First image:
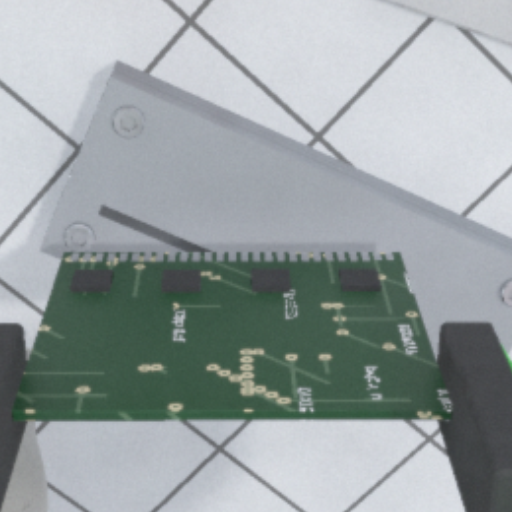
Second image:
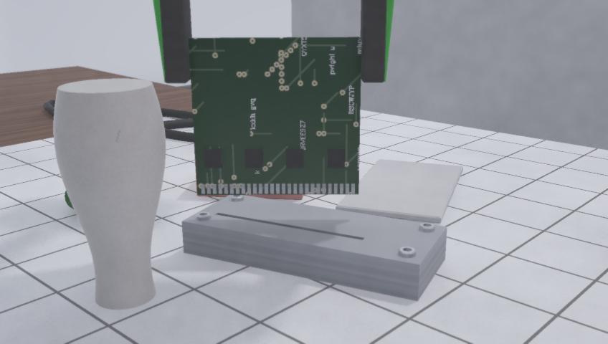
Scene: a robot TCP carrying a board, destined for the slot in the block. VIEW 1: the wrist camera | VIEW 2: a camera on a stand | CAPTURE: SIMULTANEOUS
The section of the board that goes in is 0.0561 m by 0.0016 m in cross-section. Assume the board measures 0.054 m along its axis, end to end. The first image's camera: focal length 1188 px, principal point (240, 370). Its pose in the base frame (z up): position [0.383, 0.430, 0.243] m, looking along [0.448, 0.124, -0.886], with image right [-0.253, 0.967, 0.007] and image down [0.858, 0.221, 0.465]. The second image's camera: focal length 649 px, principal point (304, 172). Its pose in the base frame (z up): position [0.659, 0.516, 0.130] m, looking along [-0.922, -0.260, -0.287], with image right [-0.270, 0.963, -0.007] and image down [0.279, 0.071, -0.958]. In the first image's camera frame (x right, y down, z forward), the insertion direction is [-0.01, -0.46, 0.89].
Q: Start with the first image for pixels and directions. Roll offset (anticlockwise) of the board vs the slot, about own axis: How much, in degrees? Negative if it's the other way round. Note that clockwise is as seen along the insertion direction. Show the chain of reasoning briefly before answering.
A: Across its leading end, its midline runs from (69, 256) to (394, 255)
Matched to the slot, that would run from (79, 191) to (376, 317)
So it's rolled about 25° anticlockwise
Answer: 25
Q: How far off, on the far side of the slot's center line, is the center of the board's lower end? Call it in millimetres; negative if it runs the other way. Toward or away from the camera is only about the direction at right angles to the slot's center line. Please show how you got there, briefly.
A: The first image: leading end at (232, 256), slot at (248, 272)
The second image: leading end at (277, 194), slot at (286, 225)
Let g be the gap along the axis, d the offset away from the first image's camera, and s the offset to the right in the first image
s ≈ -2.8 mm
In the first image it looks -2.9 mm out along the axis: 0.39 g + 0.92 d + 0.02 s = -2.9
In the second image it looks 11.0 mm out along the axis: 0.93 g - 0.36 d - 0.01 s = 11.0
Solving: g = 9.1 mm, d = -7.0 mm
Answer: -7.0
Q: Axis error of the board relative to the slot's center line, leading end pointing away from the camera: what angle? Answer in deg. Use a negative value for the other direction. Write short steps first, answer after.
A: If it were straight, the board would be seen about 22° from end-on
It's seen about 22° from end-on
Its back end leans 22 - 22 = 0°
Answer: 0
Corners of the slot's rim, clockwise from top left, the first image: (104, 205), (390, 326), (385, 335), (100, 215)
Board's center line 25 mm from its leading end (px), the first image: (232, 319)
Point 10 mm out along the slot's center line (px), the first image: (249, 295)
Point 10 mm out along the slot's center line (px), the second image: (285, 197)
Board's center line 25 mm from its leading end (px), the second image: (276, 123)
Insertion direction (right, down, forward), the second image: [0.01, 0.96, 0.29]
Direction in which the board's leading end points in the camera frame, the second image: [0.01, 0.96, 0.29]
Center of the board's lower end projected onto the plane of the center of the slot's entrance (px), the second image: (278, 218)
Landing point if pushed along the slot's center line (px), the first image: (232, 236)
